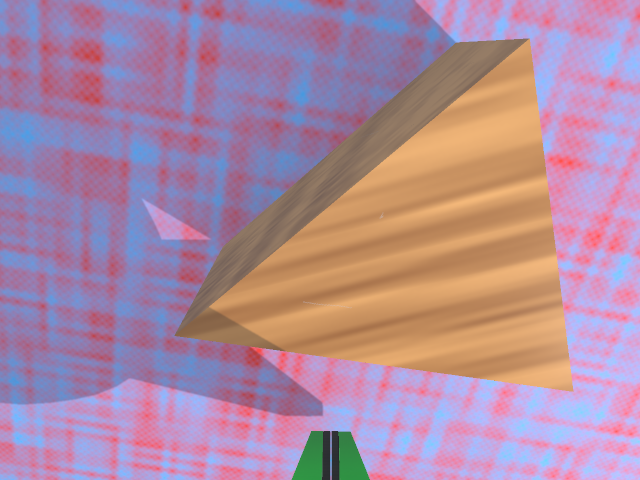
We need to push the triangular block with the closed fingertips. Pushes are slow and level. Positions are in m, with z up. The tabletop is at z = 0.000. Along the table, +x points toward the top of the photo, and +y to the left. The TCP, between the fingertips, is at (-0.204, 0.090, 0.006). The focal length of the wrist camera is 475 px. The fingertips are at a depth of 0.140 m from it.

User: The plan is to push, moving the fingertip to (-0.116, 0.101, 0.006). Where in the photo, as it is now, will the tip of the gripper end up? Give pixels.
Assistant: (287, 134)

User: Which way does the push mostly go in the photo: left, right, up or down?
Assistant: up

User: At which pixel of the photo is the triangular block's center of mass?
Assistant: (401, 230)

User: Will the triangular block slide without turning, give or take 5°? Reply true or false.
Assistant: false

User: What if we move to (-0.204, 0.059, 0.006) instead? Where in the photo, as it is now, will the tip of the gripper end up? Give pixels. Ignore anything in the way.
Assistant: (437, 438)

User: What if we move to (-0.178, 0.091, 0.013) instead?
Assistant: (328, 381)
